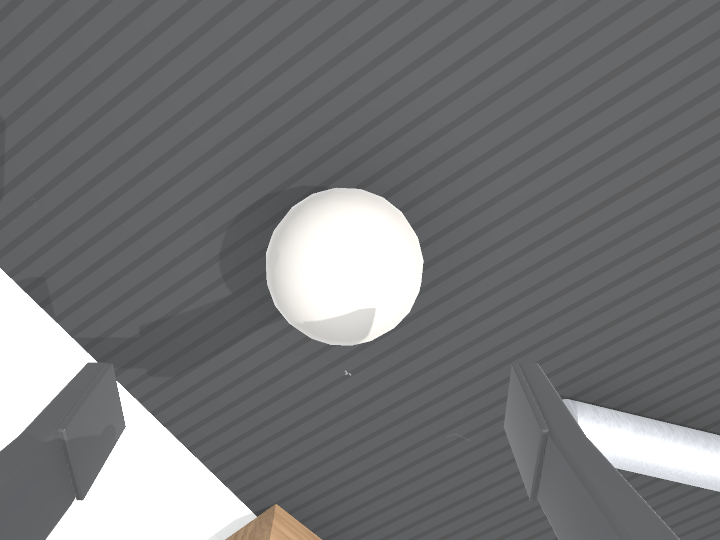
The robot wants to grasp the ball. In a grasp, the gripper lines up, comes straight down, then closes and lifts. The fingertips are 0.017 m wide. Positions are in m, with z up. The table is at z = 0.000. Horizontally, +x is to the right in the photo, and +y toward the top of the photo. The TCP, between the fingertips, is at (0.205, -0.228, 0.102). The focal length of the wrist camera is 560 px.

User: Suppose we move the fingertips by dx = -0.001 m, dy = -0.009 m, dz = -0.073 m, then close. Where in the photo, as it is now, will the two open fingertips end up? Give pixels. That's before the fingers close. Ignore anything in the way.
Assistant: (204, 287) and (450, 288)

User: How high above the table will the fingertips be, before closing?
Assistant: 0.029 m

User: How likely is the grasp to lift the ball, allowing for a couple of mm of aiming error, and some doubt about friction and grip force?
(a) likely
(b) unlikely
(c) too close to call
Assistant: a
